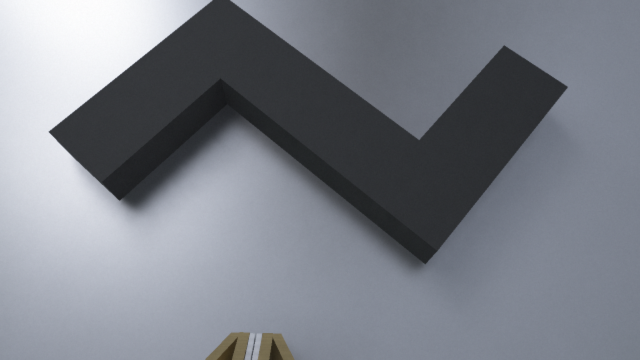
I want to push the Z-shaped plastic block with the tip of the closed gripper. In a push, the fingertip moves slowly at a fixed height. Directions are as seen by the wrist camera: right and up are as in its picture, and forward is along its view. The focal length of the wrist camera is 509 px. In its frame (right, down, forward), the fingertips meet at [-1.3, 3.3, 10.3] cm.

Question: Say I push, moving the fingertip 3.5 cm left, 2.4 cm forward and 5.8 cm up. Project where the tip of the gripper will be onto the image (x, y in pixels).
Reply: [126, 78]

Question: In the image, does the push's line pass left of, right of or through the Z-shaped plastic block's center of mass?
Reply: Left of it

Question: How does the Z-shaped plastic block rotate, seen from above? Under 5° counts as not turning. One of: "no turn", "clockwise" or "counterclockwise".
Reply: clockwise
